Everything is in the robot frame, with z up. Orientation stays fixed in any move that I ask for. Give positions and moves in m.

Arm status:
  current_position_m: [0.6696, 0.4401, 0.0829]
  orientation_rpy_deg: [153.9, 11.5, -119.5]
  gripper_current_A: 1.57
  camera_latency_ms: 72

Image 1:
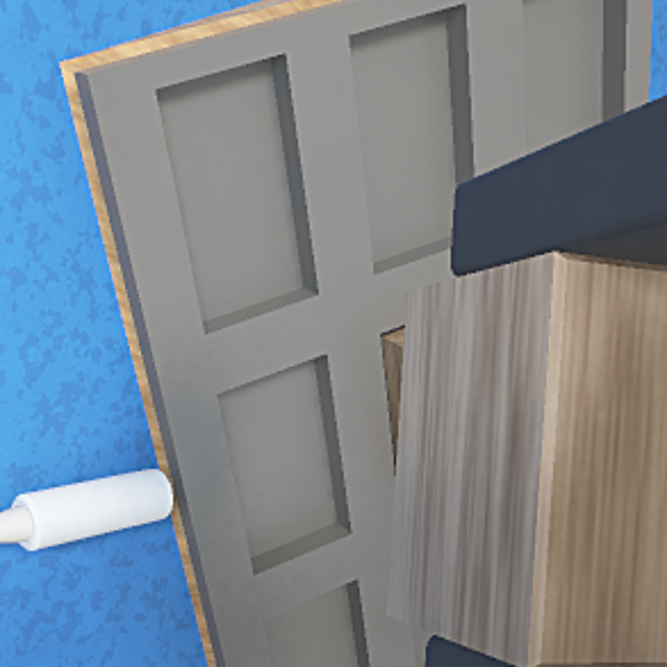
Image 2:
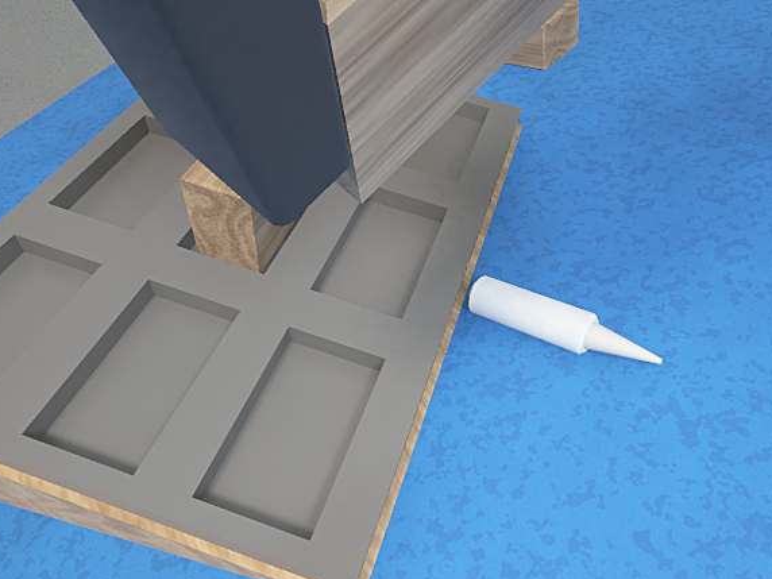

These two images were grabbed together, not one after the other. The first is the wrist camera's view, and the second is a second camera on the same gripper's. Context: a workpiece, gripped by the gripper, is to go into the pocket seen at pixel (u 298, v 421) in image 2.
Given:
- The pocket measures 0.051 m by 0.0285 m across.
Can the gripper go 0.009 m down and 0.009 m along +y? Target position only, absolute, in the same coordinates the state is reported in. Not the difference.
[0.6696, 0.4491, 0.0739]
